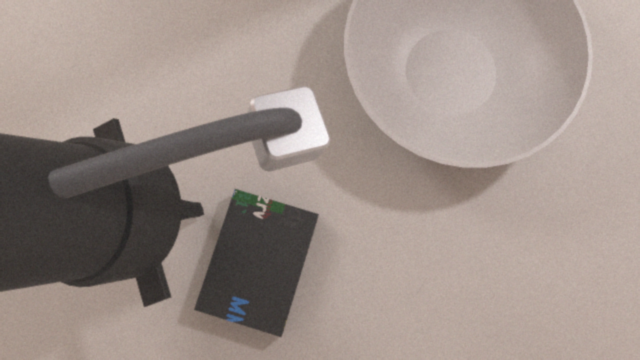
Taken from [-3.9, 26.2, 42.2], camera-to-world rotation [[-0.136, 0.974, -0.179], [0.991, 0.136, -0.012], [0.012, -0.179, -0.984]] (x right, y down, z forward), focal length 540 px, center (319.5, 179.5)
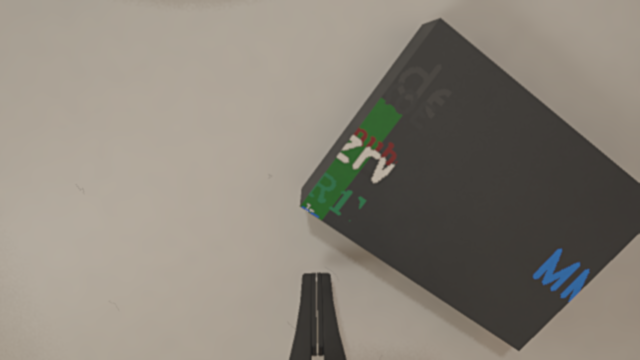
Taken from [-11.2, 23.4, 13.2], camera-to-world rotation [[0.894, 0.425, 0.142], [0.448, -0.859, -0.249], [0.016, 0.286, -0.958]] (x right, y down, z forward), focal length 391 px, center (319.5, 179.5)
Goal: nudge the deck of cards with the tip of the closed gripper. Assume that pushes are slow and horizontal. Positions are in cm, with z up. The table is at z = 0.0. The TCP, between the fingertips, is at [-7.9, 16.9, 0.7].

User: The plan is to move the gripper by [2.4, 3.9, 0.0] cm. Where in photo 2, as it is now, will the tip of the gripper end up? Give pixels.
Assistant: [431, 214]

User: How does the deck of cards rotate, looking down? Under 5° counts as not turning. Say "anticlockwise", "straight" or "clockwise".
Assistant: straight
